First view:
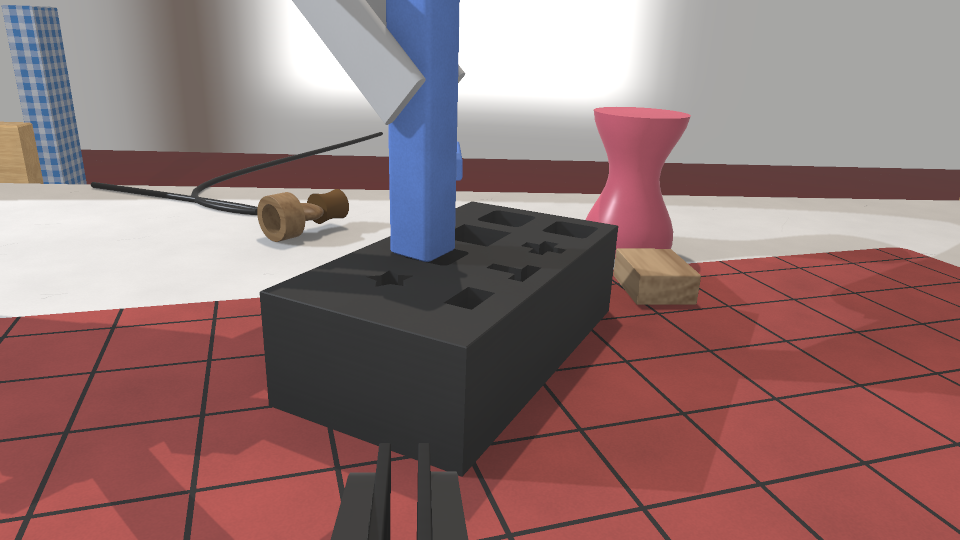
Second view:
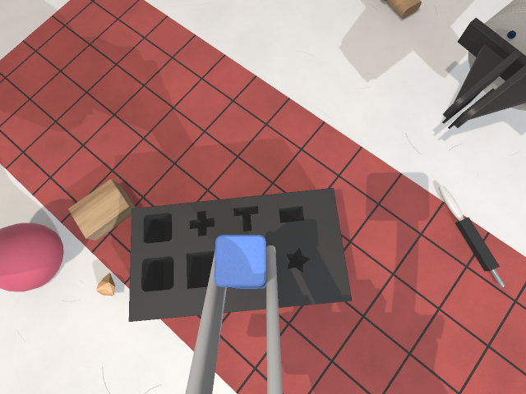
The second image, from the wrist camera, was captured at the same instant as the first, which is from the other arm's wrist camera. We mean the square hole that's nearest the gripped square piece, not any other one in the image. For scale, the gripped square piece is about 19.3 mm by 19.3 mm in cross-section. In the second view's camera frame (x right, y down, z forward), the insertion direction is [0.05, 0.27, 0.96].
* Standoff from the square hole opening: 0.07 cm
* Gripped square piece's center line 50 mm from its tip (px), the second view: [247, 268]
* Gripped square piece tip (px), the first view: [423, 250]

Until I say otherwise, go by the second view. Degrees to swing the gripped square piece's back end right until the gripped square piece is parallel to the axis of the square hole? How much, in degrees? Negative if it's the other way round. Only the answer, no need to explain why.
-2

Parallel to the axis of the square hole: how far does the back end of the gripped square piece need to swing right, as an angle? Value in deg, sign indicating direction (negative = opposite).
-2

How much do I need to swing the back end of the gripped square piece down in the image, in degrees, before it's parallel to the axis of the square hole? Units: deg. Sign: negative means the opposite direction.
1

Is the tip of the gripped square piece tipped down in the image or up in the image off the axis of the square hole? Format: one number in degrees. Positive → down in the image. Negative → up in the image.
1
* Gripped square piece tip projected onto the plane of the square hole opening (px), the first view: [423, 252]
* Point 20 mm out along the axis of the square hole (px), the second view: [247, 262]
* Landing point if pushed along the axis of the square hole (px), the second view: [251, 273]
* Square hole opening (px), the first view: [436, 254]
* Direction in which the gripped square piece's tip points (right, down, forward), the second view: [0.01, 0.29, 0.96]
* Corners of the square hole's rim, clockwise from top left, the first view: [401, 256], [428, 243], [471, 252], [446, 266]
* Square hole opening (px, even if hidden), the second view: [250, 264]

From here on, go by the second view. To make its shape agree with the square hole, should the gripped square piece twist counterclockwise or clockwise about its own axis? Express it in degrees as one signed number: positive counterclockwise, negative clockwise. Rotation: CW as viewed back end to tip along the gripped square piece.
5

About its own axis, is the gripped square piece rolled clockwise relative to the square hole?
Yes

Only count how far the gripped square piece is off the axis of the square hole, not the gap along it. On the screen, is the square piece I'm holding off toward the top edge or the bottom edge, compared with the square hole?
bottom

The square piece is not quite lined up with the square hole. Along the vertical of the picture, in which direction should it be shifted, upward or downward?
Upward
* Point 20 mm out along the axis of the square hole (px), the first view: [437, 204]
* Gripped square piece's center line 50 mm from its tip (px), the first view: [423, 121]
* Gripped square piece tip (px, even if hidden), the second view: [251, 273]

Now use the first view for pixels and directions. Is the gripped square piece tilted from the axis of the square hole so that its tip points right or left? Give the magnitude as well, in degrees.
0°
